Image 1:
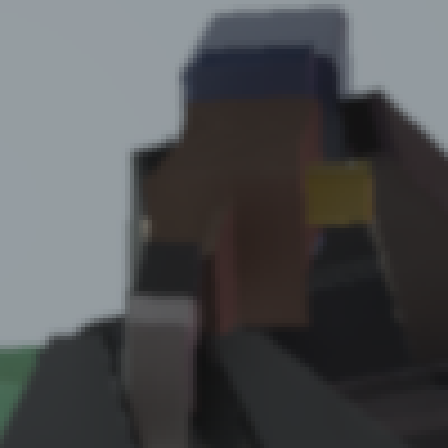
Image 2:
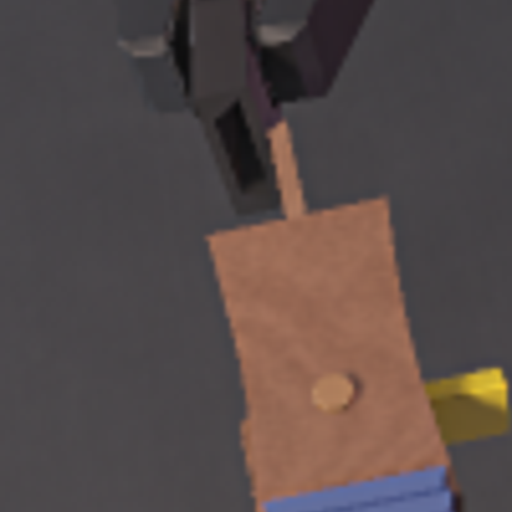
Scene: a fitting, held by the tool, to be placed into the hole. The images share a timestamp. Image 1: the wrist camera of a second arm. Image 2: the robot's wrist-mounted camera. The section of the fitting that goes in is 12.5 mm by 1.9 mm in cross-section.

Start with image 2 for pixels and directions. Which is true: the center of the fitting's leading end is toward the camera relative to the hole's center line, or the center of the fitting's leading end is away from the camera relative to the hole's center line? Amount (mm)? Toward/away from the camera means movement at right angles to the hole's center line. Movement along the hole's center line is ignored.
away, 1.1 mm

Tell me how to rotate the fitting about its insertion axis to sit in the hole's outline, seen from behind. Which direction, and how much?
Counterclockwise, 6 degrees

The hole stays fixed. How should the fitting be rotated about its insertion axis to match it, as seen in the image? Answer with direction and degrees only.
counterclockwise 6 degrees

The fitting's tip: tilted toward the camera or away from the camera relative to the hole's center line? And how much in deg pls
toward, 2 degrees

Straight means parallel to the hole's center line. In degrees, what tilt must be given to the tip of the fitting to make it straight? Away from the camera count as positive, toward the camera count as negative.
+2°

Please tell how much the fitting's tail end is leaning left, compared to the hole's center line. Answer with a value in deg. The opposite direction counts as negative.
-6

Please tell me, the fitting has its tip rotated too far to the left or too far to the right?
Too far to the left.

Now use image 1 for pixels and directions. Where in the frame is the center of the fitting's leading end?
[209, 305]

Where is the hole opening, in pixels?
[170, 322]

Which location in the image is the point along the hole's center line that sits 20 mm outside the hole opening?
[179, 261]

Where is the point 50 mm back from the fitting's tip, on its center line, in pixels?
[255, 159]

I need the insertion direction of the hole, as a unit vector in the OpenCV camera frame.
[-0.18, 0.28, -0.94]

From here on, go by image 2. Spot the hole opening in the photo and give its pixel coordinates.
[242, 154]

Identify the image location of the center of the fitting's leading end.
[284, 162]

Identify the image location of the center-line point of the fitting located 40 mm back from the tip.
[352, 482]

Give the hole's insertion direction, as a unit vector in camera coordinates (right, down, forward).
[-0.01, -0.78, 0.62]

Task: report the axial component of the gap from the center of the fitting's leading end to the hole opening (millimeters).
0.5 mm

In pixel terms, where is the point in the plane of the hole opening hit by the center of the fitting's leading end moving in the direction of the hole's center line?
[284, 159]

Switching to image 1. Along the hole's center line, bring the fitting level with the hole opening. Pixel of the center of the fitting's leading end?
[209, 306]

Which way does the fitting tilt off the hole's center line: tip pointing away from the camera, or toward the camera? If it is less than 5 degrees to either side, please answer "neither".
neither

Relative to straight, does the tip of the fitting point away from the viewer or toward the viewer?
away
